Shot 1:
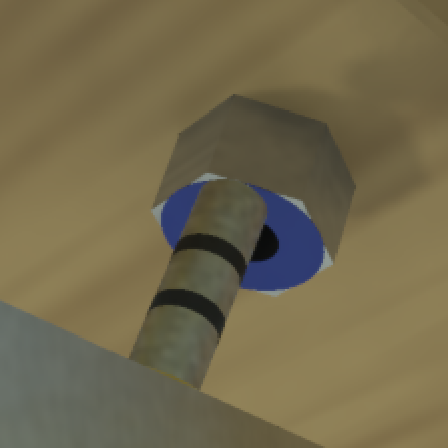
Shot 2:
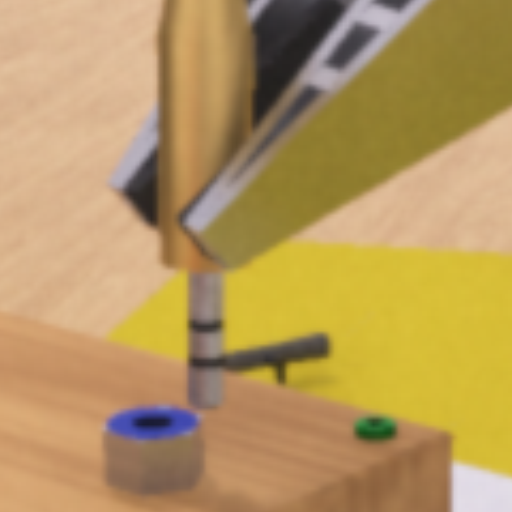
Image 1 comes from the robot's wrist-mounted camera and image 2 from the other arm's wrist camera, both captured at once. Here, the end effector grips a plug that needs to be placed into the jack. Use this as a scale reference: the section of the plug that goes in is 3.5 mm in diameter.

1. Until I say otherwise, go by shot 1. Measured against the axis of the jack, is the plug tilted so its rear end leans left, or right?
left

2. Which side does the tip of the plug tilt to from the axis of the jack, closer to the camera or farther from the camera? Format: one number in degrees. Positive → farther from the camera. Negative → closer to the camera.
1

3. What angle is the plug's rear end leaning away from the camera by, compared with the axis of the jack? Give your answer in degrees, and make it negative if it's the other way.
-1

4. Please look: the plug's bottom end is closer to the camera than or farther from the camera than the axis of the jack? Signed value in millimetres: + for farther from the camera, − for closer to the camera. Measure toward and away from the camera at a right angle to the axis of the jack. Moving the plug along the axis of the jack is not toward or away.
-5.1

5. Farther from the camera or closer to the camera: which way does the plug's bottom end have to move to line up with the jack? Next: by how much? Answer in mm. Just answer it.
5.1 mm farther
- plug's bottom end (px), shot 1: (236,196)
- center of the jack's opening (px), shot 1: (242,237)
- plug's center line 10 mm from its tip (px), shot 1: (172,352)
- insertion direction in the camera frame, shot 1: [0.15, -0.79, 0.60]
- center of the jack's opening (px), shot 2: (152,422)
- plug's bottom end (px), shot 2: (206,406)
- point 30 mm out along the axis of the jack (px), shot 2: (138,107)
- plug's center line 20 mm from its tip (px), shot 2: (205,196)
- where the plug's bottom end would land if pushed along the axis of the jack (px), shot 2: (207,422)
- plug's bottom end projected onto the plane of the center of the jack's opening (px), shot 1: (244,172)

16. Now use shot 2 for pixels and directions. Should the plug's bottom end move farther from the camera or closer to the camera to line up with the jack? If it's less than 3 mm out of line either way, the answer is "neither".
neither

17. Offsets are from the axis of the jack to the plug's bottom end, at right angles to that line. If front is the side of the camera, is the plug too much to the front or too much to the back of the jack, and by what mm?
Too much to the front, 0.6 mm.

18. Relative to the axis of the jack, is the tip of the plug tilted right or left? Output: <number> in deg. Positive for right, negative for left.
-2

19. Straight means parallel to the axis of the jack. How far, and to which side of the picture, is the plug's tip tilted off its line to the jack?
2° to the left
